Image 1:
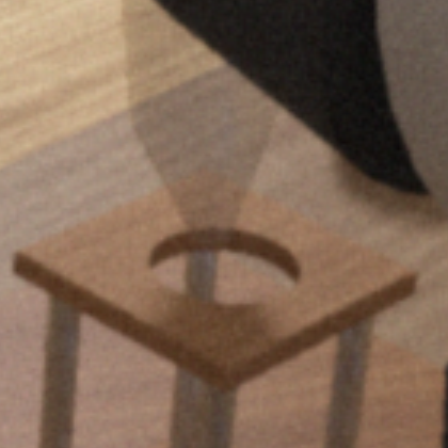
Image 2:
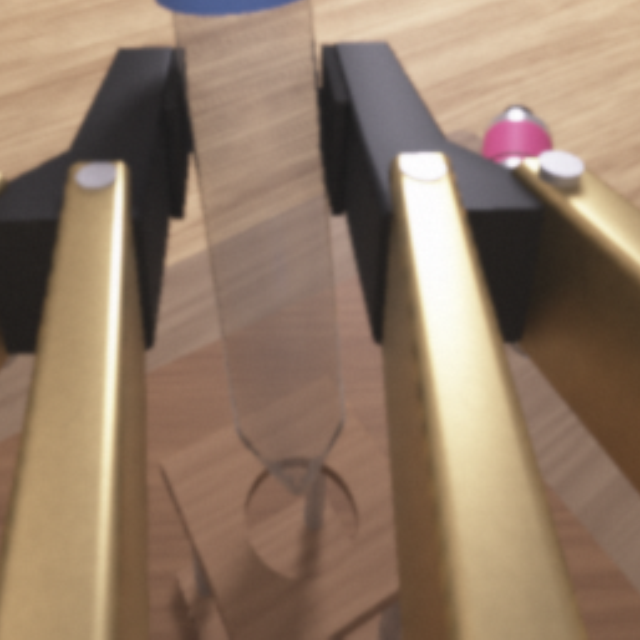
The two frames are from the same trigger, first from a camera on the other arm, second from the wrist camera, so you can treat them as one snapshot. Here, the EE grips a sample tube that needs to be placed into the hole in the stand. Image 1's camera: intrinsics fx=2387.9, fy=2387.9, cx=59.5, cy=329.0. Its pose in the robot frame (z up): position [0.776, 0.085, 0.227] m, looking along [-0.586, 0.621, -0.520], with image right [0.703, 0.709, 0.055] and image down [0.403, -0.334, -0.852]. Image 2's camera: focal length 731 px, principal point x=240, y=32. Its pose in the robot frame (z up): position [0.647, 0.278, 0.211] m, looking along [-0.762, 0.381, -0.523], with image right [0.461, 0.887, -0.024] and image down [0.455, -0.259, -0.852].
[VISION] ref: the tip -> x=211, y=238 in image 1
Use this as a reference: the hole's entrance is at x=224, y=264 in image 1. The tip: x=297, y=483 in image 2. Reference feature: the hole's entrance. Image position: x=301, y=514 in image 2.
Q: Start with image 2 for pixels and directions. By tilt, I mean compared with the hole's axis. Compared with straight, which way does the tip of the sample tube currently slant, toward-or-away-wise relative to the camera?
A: Toward the camera

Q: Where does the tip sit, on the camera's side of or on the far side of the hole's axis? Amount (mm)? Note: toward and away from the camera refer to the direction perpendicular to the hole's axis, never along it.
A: Far side, 5 mm

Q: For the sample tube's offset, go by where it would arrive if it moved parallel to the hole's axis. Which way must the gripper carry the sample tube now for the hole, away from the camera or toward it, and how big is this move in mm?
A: Toward the camera, 5 mm.

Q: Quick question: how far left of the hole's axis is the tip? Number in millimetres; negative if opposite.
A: 1

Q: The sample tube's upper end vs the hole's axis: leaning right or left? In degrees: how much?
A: Left, 6°

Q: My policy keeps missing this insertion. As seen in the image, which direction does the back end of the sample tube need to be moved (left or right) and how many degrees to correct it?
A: Right, 6 degrees
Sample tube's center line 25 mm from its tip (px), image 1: x=201, y=72
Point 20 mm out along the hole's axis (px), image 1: x=237, y=140
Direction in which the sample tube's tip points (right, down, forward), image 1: [0.08, 0.92, 0.39]
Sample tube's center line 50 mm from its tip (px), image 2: x=273, y=279
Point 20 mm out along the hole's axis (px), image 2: x=303, y=457
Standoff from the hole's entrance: 2 mm
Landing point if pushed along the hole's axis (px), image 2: x=297, y=488
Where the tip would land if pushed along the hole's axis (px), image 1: x=210, y=248

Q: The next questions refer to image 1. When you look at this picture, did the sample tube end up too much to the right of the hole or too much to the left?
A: left

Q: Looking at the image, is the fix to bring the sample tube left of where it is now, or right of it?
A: The fix is to bring it right.
